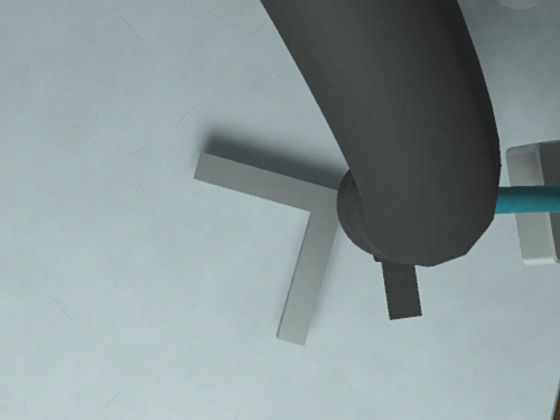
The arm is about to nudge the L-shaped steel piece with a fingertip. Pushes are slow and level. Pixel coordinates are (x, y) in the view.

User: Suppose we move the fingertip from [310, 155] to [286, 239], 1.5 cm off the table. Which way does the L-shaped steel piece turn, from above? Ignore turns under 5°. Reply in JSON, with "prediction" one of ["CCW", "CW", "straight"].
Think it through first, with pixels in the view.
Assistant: In the view, it goes mostly down.
The center of mass is at [286, 228].
The push's line passes through the center of mass.
Pushing down, through the center of mass, slides it with almost no turn.
Answer: {"prediction": "straight"}
